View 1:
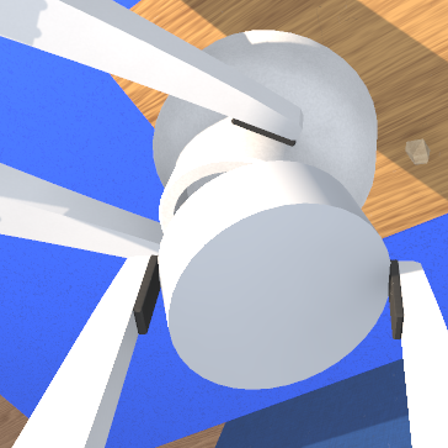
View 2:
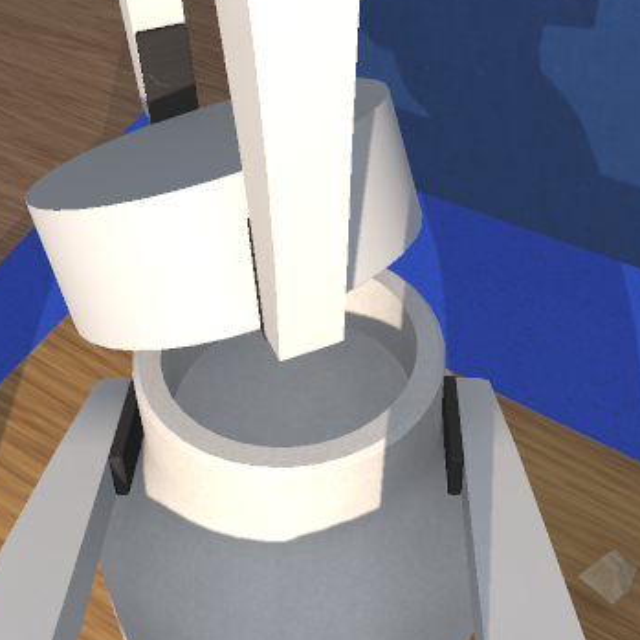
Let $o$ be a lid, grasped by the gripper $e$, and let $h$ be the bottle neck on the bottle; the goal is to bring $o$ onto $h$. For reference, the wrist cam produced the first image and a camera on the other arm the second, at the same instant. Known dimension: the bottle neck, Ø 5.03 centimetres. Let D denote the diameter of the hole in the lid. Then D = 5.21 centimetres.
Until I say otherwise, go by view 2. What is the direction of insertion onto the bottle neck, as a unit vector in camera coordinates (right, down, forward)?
[0.00, 0.78, 0.62]
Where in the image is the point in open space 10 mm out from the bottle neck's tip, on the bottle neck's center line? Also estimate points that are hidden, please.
(286, 298)
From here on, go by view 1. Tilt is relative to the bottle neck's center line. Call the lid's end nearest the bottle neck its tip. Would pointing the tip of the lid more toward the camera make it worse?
No
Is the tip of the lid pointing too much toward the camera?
No
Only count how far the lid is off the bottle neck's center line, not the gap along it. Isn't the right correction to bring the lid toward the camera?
No
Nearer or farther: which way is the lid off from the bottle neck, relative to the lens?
Nearer
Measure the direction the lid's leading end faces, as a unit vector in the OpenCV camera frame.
[-0.32, -0.45, 0.83]
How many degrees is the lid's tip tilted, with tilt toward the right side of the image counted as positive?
-22.0°
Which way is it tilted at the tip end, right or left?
left
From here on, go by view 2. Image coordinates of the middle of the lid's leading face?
(250, 261)
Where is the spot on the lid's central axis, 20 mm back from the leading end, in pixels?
(211, 143)
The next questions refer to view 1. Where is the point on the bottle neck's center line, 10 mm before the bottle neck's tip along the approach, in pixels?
(236, 253)
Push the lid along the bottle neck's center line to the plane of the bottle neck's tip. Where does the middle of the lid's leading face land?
(271, 223)
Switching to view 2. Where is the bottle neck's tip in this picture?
(289, 343)
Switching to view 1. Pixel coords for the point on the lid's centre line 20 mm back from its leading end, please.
(284, 299)
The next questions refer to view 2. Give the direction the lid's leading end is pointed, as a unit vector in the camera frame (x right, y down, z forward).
[0.26, 0.92, 0.30]
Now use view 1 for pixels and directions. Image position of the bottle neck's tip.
(243, 229)
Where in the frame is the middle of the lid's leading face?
(264, 252)
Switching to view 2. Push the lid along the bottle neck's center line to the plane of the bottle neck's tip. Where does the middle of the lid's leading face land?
(255, 315)
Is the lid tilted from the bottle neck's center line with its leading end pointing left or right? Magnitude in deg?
Right, 12.4 degrees
